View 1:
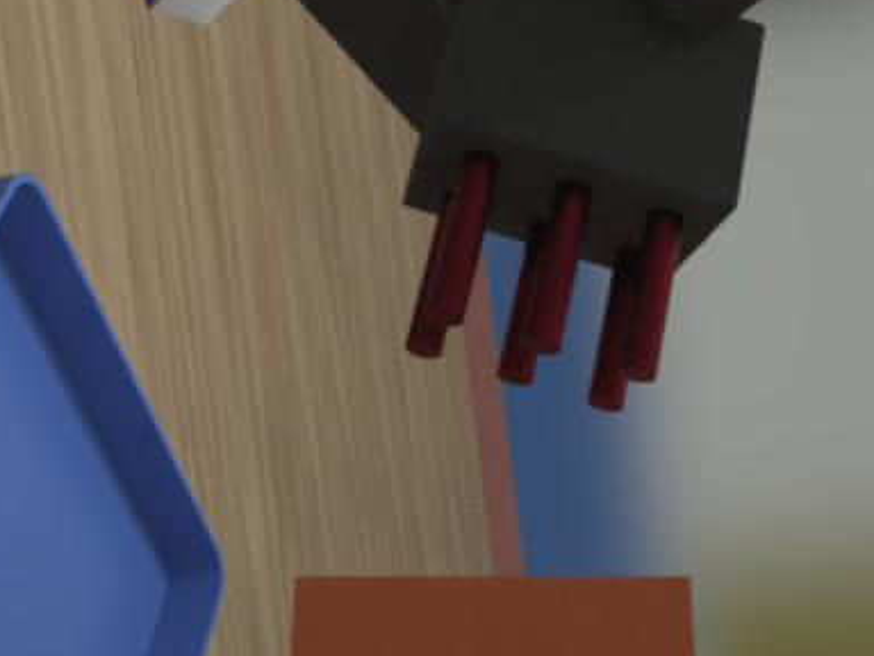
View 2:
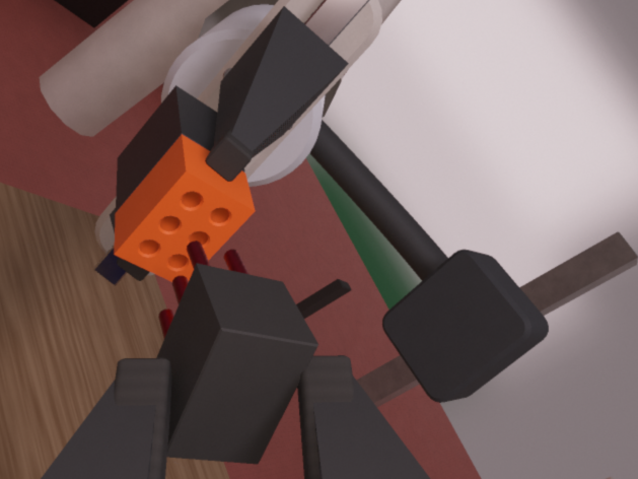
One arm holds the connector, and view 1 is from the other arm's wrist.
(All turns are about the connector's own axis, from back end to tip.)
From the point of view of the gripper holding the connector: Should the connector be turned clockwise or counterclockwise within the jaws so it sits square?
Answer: Counterclockwise
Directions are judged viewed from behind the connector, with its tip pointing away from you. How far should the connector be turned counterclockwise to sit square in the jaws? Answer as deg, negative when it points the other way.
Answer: 23
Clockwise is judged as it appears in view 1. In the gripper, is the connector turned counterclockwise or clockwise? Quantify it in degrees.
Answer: 23 degrees counterclockwise
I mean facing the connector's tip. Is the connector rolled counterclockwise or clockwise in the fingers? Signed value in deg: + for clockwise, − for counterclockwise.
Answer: -23
